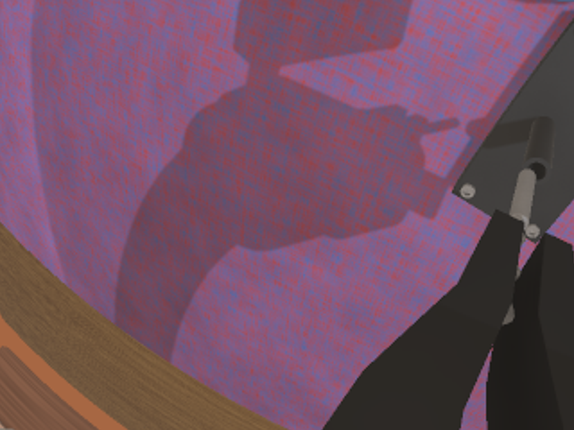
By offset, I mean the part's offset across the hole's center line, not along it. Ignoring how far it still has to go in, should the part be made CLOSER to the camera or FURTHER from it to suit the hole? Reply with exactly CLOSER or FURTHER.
FURTHER
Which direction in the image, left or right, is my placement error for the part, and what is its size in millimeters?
Left, 2.3 mm
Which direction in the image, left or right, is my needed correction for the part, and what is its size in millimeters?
Right, 2.3 mm
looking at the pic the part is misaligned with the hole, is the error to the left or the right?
to the left
